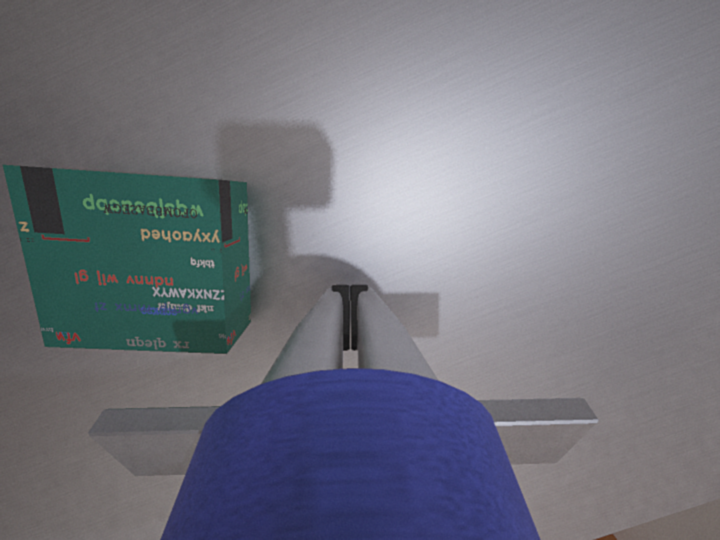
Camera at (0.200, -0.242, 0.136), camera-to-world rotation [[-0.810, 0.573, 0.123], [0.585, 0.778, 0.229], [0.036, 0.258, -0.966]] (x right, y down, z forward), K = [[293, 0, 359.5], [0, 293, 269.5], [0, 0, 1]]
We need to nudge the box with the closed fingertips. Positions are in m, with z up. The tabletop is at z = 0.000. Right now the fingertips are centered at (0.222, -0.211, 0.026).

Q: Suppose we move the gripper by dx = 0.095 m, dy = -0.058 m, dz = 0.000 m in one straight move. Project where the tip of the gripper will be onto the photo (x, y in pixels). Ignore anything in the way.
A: (68, 315)

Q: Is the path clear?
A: No.
